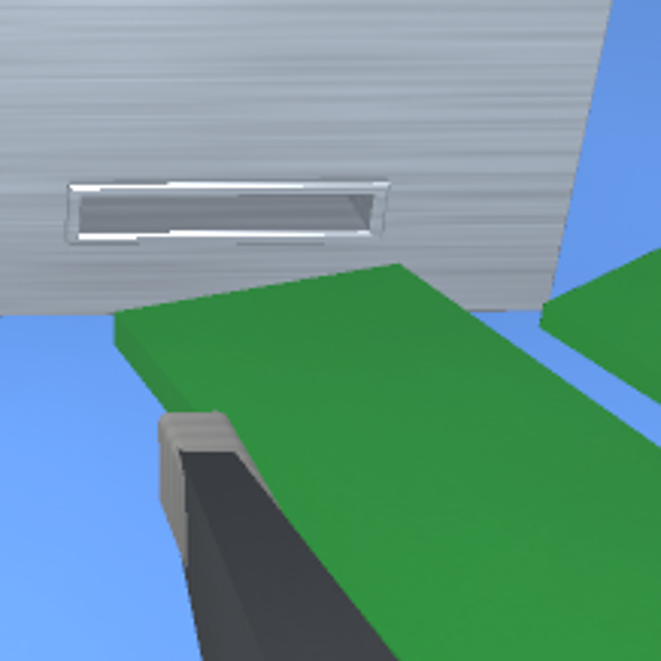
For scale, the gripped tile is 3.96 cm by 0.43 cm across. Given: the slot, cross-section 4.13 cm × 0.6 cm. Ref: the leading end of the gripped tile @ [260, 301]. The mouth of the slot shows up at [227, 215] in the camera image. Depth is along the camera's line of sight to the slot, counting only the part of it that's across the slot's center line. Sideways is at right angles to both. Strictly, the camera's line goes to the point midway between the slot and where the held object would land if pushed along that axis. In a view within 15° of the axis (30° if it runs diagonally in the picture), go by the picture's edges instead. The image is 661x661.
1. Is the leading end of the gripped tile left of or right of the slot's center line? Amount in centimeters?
left, 0.06 cm

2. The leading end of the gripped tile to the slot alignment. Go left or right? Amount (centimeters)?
right, 0.06 cm

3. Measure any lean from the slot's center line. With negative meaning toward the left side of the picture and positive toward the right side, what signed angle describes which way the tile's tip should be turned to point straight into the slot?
+16.6°

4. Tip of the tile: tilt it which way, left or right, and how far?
16.6° to the right

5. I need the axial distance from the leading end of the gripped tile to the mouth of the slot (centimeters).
1.96 cm

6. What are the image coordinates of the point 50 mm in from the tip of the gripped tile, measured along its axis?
[568, 585]

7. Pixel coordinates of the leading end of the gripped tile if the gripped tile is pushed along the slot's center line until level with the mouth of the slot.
[221, 212]

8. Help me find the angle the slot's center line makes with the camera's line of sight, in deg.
36.2°

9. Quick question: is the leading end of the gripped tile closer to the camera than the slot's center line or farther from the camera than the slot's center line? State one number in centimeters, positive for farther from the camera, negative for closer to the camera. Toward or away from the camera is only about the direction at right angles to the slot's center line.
-0.08

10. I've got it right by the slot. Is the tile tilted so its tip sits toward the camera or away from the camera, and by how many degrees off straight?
Tip away from the camera, 2.4°

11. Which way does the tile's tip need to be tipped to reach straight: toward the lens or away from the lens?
Toward the lens, by 2.4°.

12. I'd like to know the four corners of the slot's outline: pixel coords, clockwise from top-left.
[82, 198], [375, 196], [370, 232], [81, 235]

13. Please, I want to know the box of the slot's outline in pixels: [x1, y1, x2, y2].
[81, 196, 375, 235]
